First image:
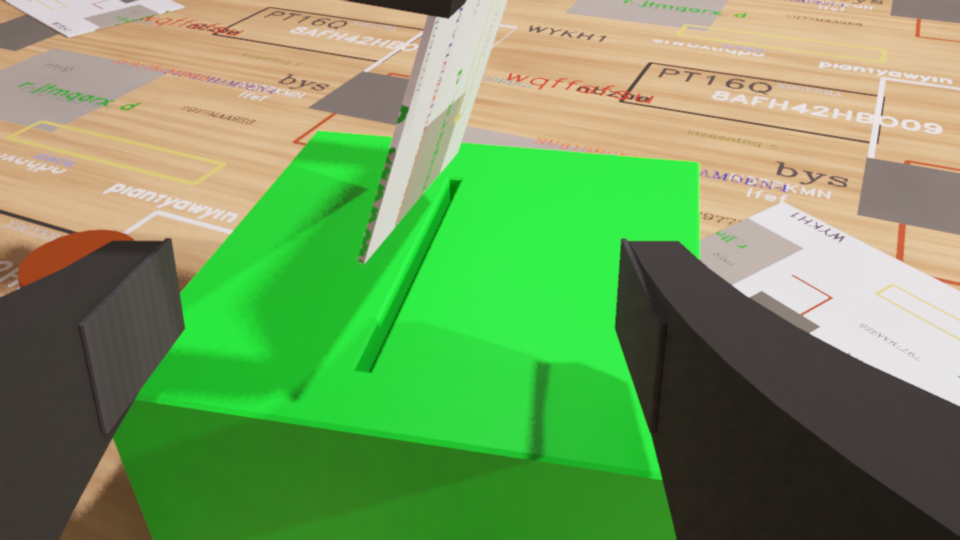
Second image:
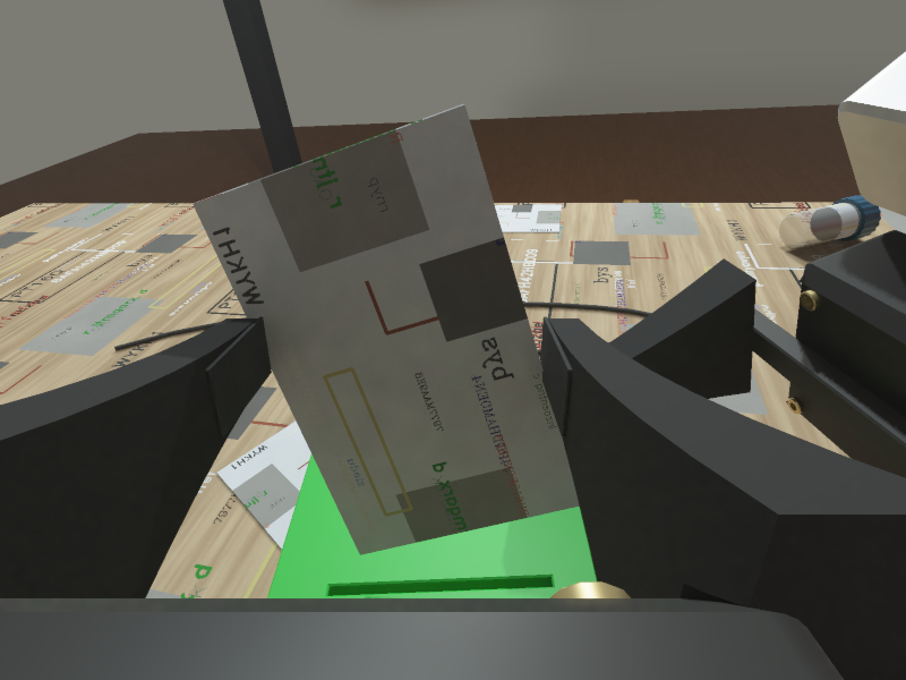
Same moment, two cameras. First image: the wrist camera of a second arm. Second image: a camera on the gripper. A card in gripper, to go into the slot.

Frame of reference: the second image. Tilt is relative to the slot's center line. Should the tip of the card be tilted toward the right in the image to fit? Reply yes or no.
no

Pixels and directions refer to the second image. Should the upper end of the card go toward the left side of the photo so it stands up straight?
No

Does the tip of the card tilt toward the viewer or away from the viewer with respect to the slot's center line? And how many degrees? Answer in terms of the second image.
19 deg toward

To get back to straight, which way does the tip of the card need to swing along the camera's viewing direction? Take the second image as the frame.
Away from the camera

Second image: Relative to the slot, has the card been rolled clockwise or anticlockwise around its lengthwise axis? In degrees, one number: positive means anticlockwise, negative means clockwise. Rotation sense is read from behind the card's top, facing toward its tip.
0

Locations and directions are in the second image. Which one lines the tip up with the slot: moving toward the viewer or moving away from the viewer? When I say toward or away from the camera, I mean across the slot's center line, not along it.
toward

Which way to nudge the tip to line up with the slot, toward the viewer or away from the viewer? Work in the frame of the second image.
toward
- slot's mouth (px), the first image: (416, 258)
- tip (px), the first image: (417, 196)
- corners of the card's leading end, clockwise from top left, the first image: (450, 153), (455, 155), (367, 261), (360, 258)
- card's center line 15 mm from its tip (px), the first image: (447, 98)
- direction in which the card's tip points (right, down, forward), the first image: [-0.31, 0.86, 0.41]
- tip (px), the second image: (467, 530)
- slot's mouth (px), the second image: (438, 585)
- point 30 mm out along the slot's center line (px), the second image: (423, 511)
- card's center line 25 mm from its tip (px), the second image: (432, 439)
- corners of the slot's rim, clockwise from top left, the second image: (329, 585), (551, 575), (552, 585), (327, 595)
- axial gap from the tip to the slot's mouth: 17.0 mm
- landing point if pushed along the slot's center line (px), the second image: (472, 570)
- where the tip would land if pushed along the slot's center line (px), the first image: (423, 290)
